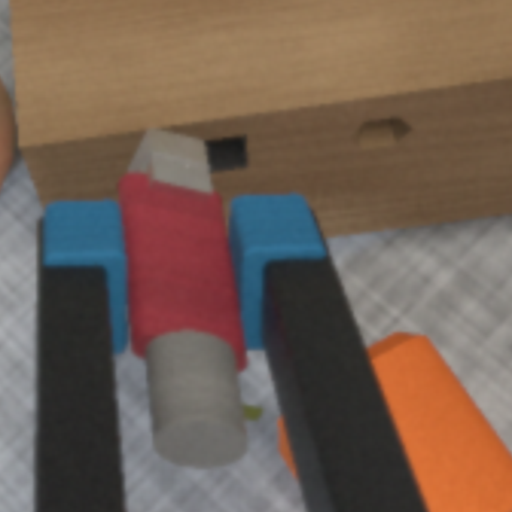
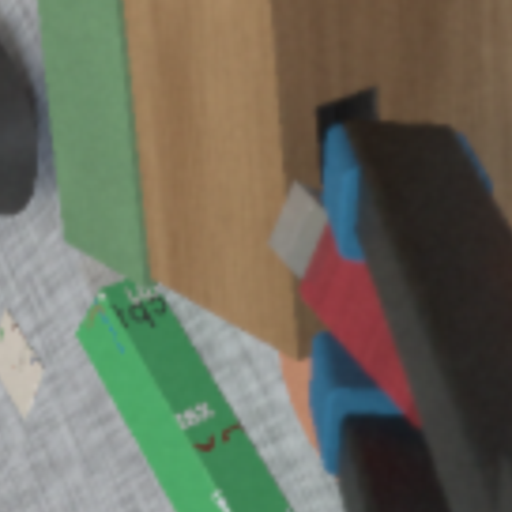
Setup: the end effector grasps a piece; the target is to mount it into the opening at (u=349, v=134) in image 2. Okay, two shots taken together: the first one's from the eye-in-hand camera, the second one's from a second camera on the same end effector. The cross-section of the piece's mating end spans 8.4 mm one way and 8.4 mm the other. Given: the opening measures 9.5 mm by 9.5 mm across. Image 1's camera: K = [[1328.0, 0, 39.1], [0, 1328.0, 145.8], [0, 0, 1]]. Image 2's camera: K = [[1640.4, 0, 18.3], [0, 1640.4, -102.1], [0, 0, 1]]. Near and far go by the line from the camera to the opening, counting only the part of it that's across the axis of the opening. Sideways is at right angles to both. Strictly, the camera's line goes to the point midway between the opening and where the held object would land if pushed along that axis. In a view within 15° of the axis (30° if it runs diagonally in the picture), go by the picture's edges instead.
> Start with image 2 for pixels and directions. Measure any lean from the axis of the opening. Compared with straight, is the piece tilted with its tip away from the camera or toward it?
It's tilted with its tip away from the camera.
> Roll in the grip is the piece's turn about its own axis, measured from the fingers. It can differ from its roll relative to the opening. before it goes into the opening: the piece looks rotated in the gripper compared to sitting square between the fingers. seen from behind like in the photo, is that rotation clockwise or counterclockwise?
clockwise
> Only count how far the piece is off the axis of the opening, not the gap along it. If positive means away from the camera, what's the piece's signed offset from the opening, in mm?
-5.5 mm
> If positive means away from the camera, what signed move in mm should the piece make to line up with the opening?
+5.5 mm
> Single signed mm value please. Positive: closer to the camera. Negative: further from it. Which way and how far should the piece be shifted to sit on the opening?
-5.5
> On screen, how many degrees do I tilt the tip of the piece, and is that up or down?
10°, down
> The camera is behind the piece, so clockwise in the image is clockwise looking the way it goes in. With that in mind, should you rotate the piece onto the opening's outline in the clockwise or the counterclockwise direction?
Rotate it in the counterclockwise direction.
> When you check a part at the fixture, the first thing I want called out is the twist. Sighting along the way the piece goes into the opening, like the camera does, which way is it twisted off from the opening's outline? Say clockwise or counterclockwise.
clockwise
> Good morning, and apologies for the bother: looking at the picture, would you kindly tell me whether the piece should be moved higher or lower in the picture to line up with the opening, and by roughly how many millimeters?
Higher, by 11.8 mm
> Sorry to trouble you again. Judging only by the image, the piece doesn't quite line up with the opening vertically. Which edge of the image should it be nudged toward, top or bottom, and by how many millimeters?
Top, 11.8 mm
